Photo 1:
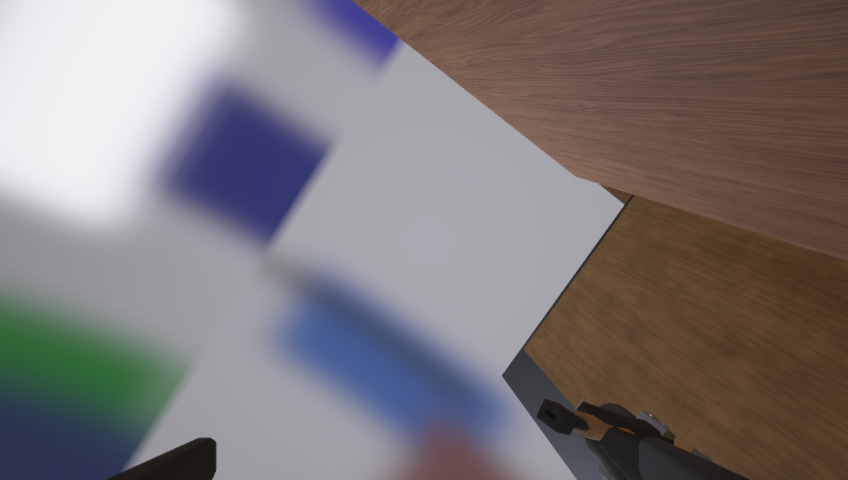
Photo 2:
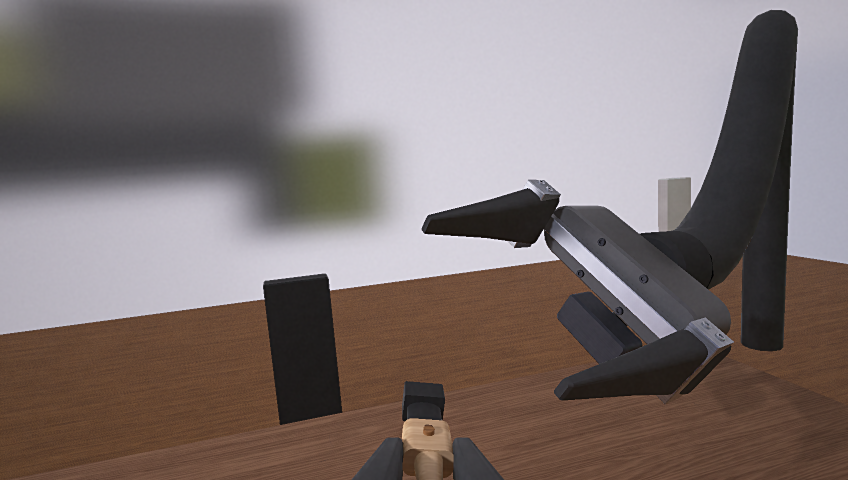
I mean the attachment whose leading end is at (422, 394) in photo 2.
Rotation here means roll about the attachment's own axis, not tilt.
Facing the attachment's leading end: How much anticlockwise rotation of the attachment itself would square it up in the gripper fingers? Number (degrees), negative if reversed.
-6

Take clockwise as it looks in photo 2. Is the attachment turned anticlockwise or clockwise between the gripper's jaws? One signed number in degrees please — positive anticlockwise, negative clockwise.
-6
